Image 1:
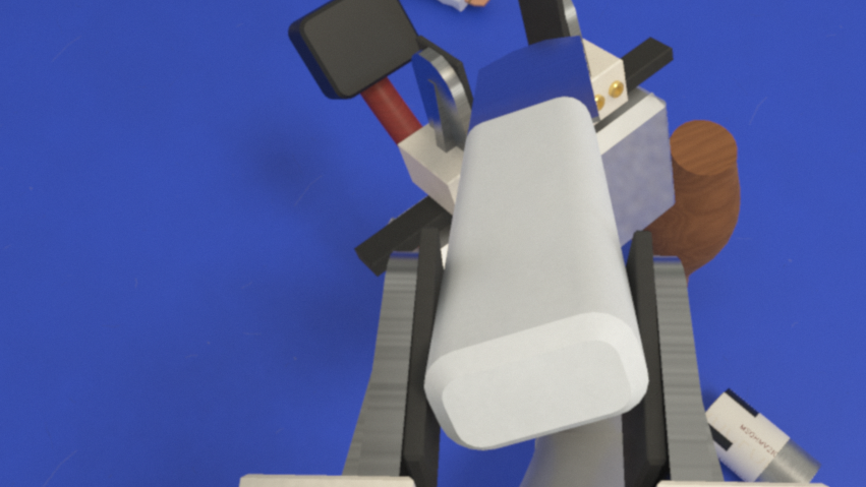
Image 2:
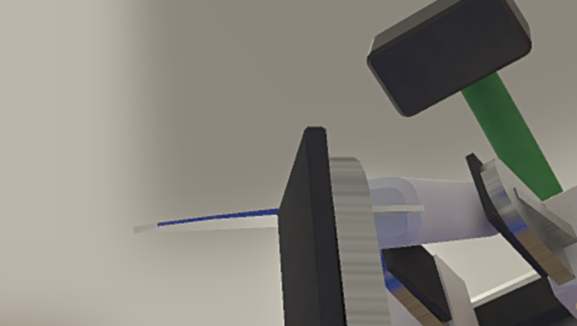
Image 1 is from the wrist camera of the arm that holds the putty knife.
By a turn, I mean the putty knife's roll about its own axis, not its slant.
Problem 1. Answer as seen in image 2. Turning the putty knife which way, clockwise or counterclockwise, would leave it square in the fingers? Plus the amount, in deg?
counterclockwise, 20 degrees

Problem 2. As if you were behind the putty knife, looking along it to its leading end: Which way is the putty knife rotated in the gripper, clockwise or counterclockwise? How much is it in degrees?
counterclockwise, 20 degrees

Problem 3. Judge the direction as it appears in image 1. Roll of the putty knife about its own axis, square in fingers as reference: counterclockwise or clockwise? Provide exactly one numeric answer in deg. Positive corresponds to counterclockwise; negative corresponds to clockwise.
20

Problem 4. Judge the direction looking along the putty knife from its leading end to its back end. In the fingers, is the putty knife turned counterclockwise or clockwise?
clockwise
